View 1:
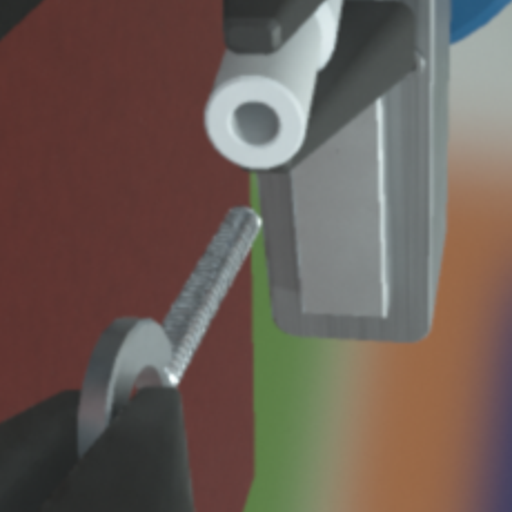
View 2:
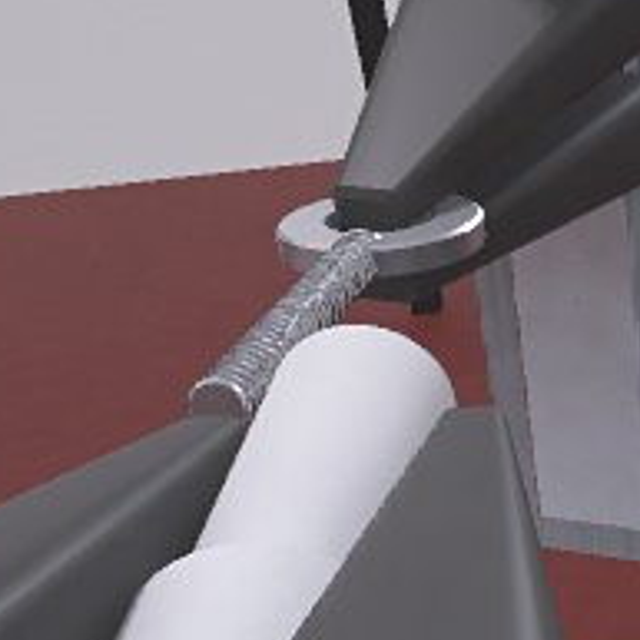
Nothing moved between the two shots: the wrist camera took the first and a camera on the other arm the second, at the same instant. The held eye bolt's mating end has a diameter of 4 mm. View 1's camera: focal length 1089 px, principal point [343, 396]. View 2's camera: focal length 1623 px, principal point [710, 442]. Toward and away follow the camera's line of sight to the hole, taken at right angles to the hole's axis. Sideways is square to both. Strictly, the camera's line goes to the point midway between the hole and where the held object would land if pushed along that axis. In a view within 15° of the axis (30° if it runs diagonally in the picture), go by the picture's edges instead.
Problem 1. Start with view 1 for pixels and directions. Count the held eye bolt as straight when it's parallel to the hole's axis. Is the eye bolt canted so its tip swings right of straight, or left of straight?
Right
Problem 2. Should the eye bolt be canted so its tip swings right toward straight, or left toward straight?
Left
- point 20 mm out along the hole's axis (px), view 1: [227, 226]
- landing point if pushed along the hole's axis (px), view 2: [204, 435]
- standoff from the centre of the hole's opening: 3 mm
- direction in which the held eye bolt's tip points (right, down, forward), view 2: [-0.09, 0.41, -0.91]
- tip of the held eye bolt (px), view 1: [243, 221]
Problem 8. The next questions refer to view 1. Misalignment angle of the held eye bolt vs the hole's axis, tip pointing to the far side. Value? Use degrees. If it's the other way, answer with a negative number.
3
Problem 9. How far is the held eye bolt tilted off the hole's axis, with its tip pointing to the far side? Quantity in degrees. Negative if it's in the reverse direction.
3
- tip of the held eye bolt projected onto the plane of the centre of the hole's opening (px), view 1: [247, 206]
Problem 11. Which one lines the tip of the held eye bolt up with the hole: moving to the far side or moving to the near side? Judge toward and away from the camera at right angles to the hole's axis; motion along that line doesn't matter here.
near side
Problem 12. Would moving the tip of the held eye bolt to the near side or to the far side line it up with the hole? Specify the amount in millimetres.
near side, 10 mm
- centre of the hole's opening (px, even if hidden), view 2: [365, 403]
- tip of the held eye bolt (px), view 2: [217, 409]
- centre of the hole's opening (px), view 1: [254, 125]
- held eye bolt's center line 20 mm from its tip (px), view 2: [318, 300]
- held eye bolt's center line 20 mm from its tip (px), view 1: [191, 314]
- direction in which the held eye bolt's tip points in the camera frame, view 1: [0.18, -0.57, 0.80]
